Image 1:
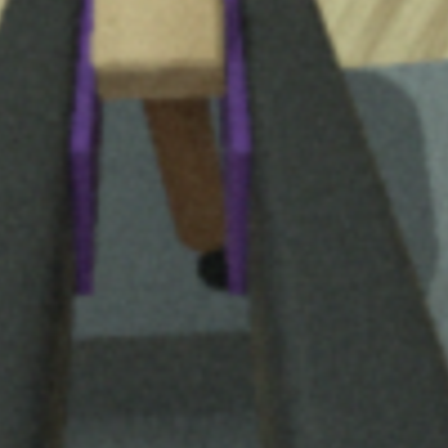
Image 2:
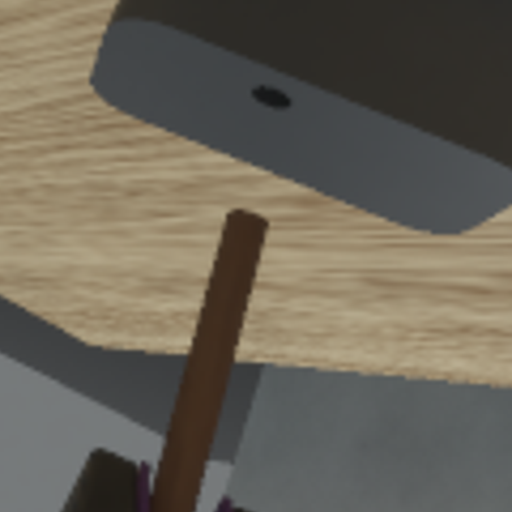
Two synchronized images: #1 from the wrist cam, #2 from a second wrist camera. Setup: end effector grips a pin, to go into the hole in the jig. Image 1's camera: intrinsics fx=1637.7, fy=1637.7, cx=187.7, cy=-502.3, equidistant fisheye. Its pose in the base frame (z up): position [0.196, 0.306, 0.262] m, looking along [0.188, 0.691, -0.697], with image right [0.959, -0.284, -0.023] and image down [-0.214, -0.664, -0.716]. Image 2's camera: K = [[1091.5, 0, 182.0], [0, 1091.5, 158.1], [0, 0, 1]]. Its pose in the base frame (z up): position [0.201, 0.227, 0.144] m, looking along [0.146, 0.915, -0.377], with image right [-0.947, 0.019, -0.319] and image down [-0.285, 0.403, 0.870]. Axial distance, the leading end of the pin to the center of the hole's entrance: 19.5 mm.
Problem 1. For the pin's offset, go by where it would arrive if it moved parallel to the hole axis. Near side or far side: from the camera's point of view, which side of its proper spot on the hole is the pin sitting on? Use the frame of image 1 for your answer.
Near side
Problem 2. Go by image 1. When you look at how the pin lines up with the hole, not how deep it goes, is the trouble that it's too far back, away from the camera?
No
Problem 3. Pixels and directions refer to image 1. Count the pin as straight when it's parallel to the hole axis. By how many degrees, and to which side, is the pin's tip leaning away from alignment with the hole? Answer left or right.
3 degrees, right
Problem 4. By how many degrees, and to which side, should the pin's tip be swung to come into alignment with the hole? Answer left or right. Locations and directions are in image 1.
3 degrees, left
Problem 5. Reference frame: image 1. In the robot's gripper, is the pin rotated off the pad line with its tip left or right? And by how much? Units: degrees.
Right, 5 deg
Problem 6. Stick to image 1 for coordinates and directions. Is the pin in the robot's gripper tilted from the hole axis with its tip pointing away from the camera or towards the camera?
Away
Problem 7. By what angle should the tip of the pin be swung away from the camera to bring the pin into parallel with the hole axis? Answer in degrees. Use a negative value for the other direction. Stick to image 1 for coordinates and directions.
-3
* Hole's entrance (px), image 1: x=221, y=267
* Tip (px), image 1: x=202, y=226
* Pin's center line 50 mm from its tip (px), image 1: x=164, y=45
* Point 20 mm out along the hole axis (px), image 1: x=220, y=208
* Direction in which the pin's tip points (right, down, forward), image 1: [0.07, 0.68, 0.73]
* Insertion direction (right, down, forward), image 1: [0.02, 0.72, 0.70]
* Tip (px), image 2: x=248, y=219
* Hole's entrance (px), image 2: x=271, y=97
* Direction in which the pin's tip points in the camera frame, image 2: [0.26, -0.87, 0.42]
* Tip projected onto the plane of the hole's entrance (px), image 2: x=288, y=98
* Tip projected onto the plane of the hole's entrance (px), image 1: x=204, y=282
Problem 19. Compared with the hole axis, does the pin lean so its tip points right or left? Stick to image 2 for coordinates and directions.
Left
